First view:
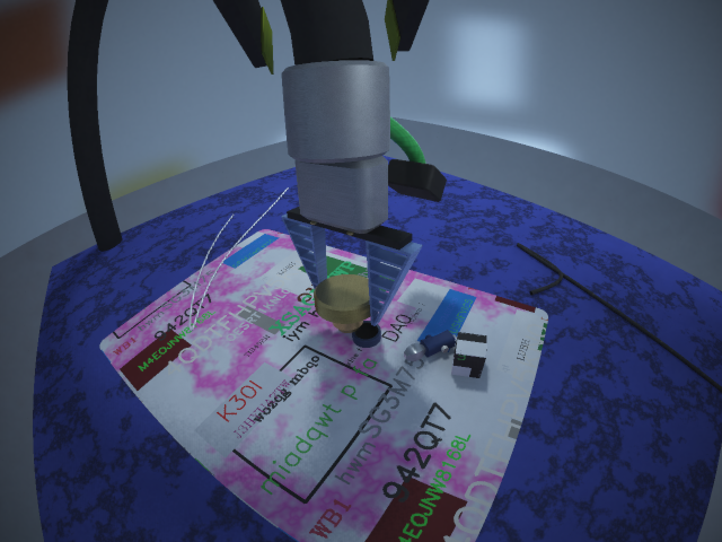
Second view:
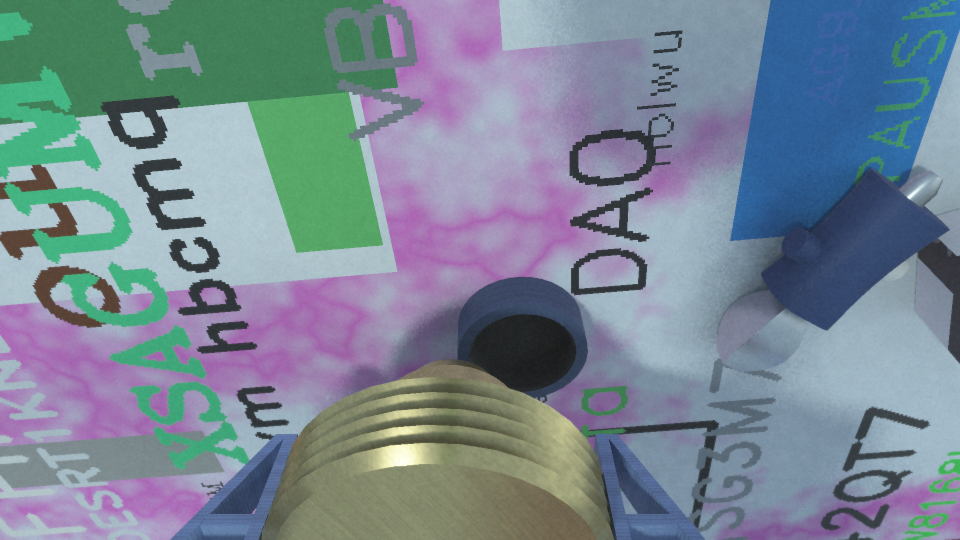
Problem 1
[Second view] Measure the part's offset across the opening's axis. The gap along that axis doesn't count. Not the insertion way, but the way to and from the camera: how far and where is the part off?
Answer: 6.9 mm too far from the camera
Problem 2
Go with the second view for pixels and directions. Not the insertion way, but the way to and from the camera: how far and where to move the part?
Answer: 6.9 mm closer to the camera
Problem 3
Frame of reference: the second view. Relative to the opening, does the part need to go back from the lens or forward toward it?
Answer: Forward toward the lens, 6.9 mm.
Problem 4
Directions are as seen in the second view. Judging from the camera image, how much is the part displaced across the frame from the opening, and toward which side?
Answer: 13.9 mm toward the left
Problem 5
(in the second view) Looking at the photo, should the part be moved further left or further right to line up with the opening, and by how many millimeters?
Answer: Further right, 13.9 mm
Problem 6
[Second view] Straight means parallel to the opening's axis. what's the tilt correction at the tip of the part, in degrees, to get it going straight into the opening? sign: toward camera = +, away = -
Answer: +4°
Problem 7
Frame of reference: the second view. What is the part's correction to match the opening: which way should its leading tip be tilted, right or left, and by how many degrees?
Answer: Left, 2 degrees
